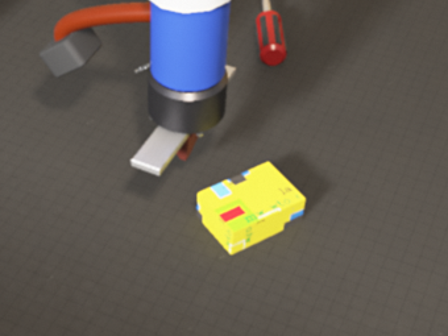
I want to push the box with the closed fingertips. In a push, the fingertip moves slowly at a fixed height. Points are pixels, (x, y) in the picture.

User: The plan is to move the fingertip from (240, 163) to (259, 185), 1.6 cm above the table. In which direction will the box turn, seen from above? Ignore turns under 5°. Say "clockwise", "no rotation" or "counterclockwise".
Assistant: clockwise
